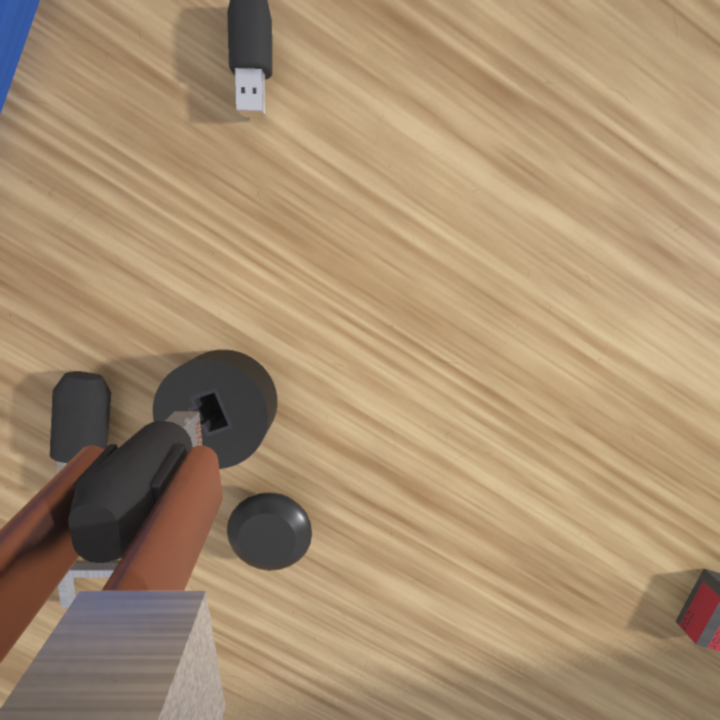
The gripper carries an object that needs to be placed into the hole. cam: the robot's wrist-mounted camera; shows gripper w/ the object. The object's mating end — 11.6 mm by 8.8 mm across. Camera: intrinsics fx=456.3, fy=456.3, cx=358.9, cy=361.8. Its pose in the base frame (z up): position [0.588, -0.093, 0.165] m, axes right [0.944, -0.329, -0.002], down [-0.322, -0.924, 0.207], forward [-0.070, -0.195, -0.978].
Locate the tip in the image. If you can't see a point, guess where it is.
x=189, y=430
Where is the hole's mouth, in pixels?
x=211, y=412
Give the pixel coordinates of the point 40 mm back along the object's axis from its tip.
x=113, y=513
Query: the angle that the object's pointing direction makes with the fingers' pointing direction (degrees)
7.6°
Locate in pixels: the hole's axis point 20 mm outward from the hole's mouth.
x=189, y=434
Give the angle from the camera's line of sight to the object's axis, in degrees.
30.3°
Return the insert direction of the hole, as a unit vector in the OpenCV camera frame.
[0.00, -0.21, 0.98]
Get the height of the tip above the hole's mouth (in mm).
27 mm
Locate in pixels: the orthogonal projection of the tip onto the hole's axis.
x=180, y=442
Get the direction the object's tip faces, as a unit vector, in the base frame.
[0.01, 0.04, -1.00]
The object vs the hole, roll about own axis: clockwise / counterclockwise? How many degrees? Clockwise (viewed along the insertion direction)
clockwise, 19.2°
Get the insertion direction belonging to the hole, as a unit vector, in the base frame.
[0.00, 0.00, -1.00]
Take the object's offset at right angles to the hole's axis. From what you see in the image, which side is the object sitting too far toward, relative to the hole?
The right
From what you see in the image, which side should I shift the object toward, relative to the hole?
The left
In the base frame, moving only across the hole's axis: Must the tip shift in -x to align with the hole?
yes
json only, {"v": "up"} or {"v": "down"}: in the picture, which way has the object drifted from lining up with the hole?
{"v": "up"}
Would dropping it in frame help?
Yes
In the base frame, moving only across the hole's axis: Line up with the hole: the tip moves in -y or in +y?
-y
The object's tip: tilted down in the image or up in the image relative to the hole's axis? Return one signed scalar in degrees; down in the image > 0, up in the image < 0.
-2.5
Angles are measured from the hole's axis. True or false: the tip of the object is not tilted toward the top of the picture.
False
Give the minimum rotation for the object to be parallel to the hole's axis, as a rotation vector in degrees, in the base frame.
[-2, 1, 0]
